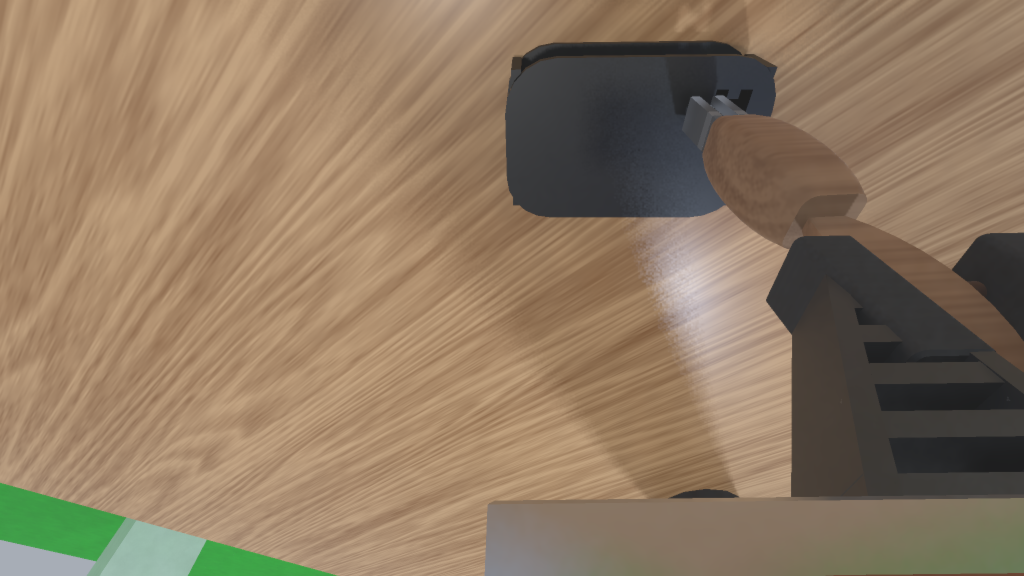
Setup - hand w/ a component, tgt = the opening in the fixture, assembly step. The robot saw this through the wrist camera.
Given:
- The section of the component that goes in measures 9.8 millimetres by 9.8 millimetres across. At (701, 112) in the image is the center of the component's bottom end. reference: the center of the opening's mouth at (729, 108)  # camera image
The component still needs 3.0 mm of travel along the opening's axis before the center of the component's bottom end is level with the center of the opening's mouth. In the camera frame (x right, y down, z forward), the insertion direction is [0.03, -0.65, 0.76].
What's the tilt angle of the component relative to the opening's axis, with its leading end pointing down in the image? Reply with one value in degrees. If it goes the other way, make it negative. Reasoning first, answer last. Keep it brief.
Leading end at (701, 112)
50 mm back along its center line: (796, 198)
If it were straight, that would be at (777, 191)
The difference has a component of 8.2 px down in the image
At about 4.75 px/mm, that's 8.2 / 4.75 = 1.7 mm
Its tail end leans asin(1.7 / 50) = 2° that way, so its leading end points up in the image
Final answer: -2

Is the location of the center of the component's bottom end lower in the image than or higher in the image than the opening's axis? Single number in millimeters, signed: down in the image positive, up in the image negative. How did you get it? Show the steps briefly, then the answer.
Leading end at (701, 112), opening at (729, 108)
Gap along the axis ≈ 3.0 mm
Pushed straight in, it lands at (698, 109)
Its miss has a component of 1.6 px down in the image
Scale that way ≈ 3.55 px/mm
Offset = 1.6 / 3.55 = 0.5 mm
Final answer: 0.5

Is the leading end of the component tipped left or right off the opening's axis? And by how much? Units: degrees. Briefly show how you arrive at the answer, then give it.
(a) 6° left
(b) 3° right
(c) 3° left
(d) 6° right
Leading end at (701, 112)
50 mm back along its center line: (796, 198)
If it were straight, that would be at (777, 191)
The difference has a component of 22.9 px right
At about 4.79 px/mm, that's 22.9 / 4.79 = 4.8 mm
Its tail end leans asin(4.8 / 50) = 6° that way, so its leading end points left
Final answer: a

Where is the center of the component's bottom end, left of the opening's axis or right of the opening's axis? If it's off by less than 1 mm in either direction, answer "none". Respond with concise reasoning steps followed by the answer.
Leading end at (701, 112), opening at (729, 108)
Gap along the axis ≈ 3.0 mm
Pushed straight in, it lands at (698, 109)
Its miss has a component of 30.6 px left
Scale that way ≈ 3.29 px/mm
Offset = 30.6 / 3.29 = 9.3 mm
Final answer: Left

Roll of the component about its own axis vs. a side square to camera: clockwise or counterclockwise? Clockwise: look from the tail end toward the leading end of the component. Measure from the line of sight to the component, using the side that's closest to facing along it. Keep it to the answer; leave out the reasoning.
Counterclockwise

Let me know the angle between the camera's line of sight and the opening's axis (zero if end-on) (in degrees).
29

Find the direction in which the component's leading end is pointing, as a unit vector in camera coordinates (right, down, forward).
[-0.07, -0.68, 0.73]

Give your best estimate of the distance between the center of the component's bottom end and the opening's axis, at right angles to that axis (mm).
9.3
